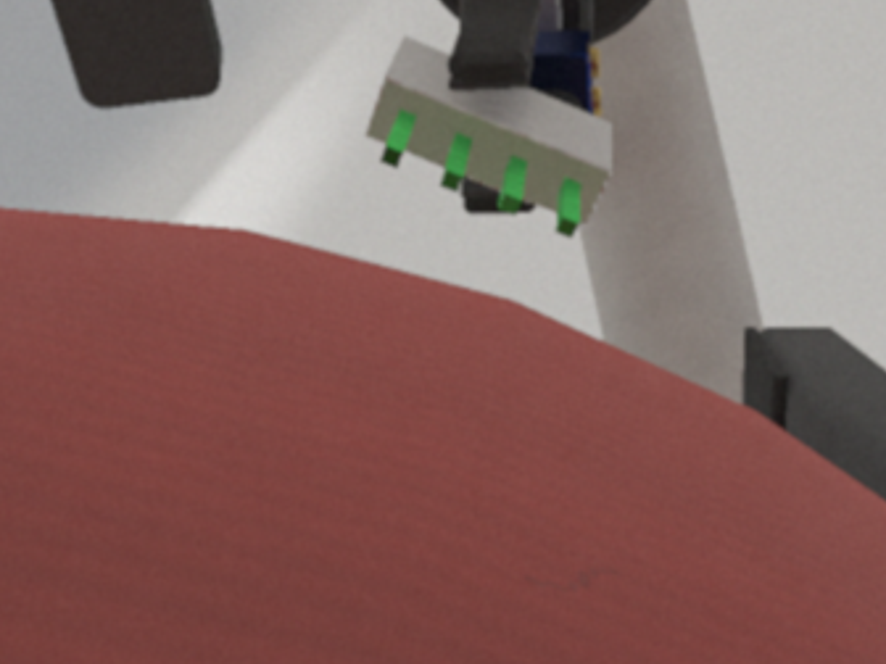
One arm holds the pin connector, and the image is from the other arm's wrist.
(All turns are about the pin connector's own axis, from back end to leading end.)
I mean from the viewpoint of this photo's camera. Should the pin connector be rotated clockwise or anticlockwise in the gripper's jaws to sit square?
Anticlockwise
